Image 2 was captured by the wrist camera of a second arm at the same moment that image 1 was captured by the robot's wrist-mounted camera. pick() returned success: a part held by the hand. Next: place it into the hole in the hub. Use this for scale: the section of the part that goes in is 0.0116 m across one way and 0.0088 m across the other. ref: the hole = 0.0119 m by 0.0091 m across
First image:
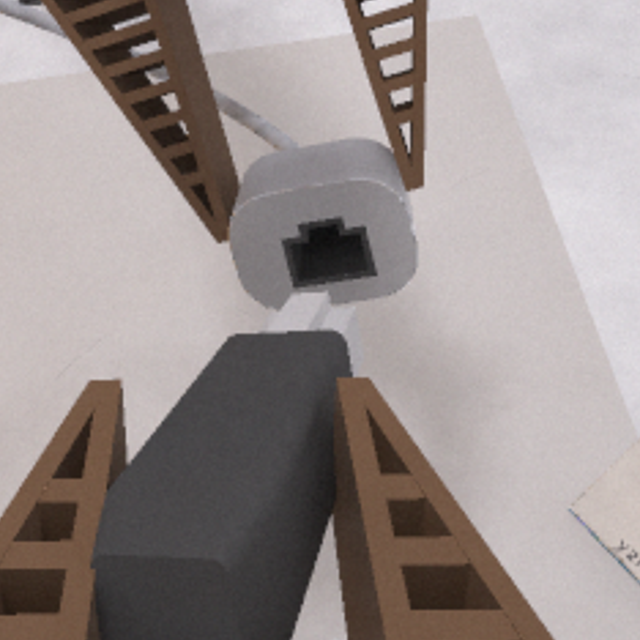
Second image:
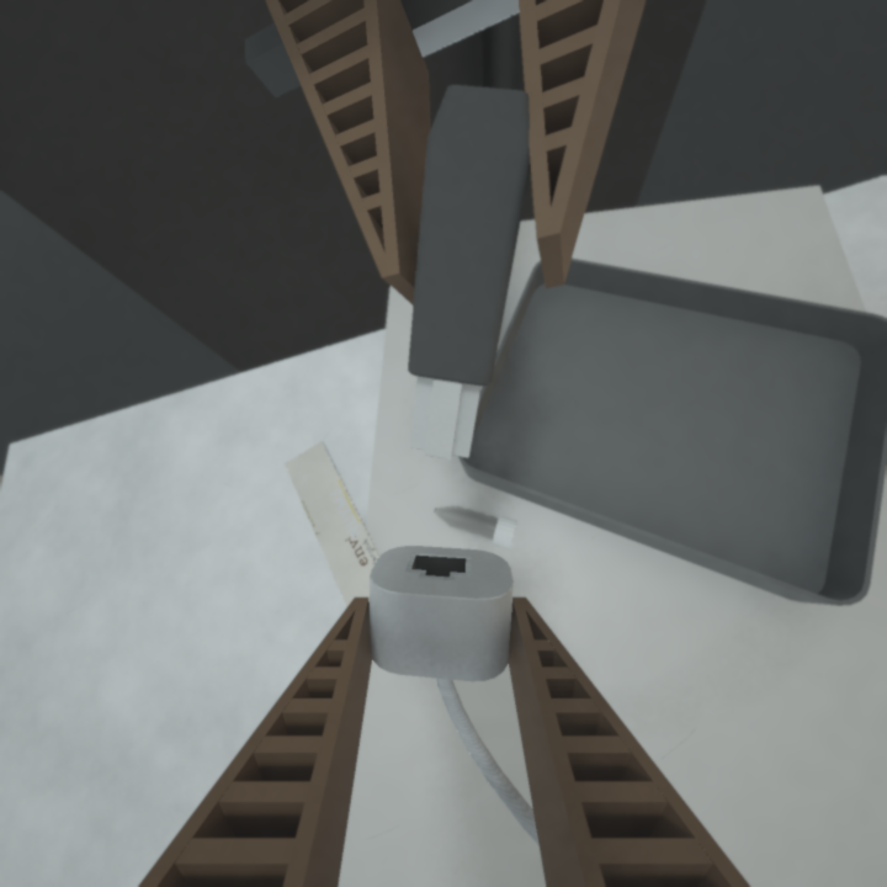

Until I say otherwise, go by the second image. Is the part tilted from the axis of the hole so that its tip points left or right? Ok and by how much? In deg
Left, 6 degrees
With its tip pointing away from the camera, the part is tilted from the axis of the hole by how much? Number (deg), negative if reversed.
14
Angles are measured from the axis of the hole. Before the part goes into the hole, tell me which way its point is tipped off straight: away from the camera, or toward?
Away
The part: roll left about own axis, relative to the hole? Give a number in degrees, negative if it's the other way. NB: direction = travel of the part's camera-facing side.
2
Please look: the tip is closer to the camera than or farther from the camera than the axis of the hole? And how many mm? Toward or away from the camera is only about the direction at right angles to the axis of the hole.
Closer, 4 mm
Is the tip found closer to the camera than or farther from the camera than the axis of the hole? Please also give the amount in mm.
Closer, 4 mm
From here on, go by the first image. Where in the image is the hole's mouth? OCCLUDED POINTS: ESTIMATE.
x=328, y=257
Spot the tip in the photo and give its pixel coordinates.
x=317, y=333
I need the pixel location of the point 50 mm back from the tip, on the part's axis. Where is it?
x=187, y=576
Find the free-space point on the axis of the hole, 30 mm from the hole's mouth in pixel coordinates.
x=324, y=371
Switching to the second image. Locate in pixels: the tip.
x=441, y=446
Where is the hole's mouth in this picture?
x=439, y=563
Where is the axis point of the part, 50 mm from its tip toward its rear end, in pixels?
x=482, y=142
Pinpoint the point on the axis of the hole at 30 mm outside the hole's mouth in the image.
x=443, y=433
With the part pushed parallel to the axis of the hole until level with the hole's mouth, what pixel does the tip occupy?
x=437, y=573
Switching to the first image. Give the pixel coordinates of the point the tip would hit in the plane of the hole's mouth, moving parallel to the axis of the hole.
x=322, y=233
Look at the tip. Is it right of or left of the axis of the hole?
Left
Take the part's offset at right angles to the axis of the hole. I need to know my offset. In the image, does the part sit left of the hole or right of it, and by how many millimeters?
Left of it, 1 mm
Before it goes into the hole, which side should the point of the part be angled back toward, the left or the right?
It should be angled back toward the left.
